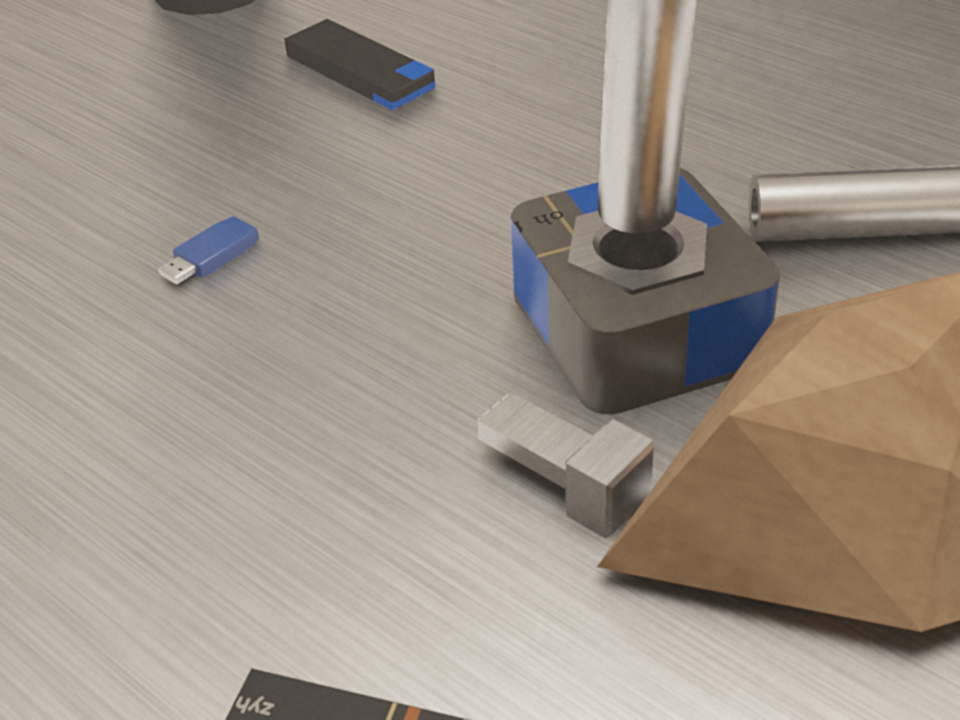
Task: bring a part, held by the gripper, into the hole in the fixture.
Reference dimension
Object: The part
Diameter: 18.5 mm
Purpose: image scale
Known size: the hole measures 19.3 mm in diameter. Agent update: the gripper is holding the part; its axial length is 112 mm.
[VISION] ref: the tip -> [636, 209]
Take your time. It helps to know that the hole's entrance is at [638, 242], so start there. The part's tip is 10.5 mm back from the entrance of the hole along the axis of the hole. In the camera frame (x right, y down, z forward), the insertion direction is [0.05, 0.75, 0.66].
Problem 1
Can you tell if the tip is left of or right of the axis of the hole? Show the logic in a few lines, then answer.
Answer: Tip at [636, 209], hole at [638, 242]
Gap along the axis ≈ 10.5 mm
Pushed straight in, it lands at [635, 245]
Its miss has a component of 3.0 px left
Scale that way ≈ 4.13 px/mm
Offset = 3.0 / 4.13 = 0.7 mm
Answer: left
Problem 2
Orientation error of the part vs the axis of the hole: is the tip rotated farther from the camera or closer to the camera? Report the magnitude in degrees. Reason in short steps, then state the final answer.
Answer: Tip at [636, 209]
50 mm back along its center line: [650, 18]
If it were straight, that would be at [643, 16]
The difference has a component of 2.4 px closer to the camera
At about 2.2 px/mm, that's 2.4 / 2.2 = 1.1 mm
Its rear end leans asin(1.1 / 50) = 1° that way, so its tip points farther from the camera
Answer: farther, 1 degree
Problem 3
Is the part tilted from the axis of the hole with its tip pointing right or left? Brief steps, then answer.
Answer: Tip at [636, 209]
50 mm back along its center line: [650, 18]
If it were straight, that would be at [643, 16]
The difference has a component of 7.3 px right
At about 4.73 px/mm, that's 7.3 / 4.73 = 1.5 mm
Its rear end leans asin(1.5 / 50) = 2° that way, so its tip points left
Answer: left
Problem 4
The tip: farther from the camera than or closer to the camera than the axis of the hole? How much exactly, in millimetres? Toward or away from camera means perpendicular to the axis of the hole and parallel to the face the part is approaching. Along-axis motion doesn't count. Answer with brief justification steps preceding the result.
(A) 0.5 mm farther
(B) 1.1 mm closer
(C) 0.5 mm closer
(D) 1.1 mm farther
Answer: Tip at [636, 209], hole at [638, 242]
Gap along the axis ≈ 10.5 mm
Pushed straight in, it lands at [635, 245]
Its miss has a component of 2.7 px closer to the camera
Scale that way ≈ 2.44 px/mm
Offset = 2.7 / 2.44 = 1.1 mm
Answer: B
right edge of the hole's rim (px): [678, 243]
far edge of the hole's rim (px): [639, 219]
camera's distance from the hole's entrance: 32.8 cm
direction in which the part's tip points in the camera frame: [0.02, 0.73, 0.68]
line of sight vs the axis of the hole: 54 degrees
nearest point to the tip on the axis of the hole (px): [639, 206]
